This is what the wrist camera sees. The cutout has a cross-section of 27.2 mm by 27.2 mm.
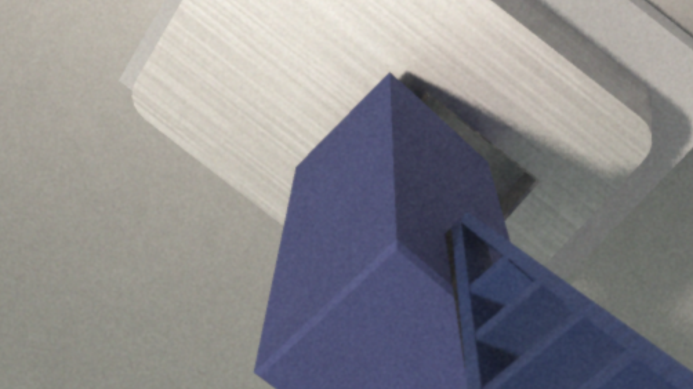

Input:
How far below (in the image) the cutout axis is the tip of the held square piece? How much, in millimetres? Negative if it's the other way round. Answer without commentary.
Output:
-6.2

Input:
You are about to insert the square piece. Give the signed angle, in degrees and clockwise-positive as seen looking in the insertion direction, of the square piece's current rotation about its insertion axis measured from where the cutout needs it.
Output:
+8.6°

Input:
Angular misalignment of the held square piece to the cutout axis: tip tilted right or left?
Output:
left

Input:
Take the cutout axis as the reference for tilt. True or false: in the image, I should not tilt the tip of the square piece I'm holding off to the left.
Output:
True

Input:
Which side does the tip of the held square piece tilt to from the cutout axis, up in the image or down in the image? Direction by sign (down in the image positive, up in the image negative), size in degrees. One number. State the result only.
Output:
-2.7
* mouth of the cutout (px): [441, 187]
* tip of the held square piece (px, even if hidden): [391, 162]
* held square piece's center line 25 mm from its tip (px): [393, 216]
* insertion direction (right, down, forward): [0.26, -0.36, 0.90]
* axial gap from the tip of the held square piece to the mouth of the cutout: 4.8 mm
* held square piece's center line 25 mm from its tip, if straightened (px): [356, 208]
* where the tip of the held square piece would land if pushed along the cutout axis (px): [397, 155]
